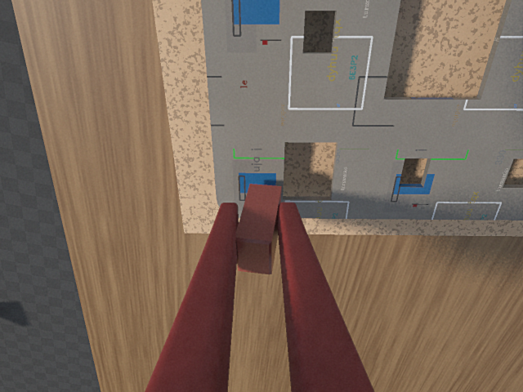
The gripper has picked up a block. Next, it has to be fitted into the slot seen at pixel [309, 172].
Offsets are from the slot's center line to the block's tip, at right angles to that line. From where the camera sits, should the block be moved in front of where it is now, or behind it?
in front
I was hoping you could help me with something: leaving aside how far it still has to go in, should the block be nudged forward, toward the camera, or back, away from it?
forward
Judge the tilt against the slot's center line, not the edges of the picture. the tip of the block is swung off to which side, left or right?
right
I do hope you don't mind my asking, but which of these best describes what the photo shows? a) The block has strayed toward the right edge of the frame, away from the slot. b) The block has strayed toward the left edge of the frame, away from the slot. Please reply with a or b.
b
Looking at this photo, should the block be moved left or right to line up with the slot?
It should be moved right.
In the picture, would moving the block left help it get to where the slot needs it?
No
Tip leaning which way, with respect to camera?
Toward the camera.
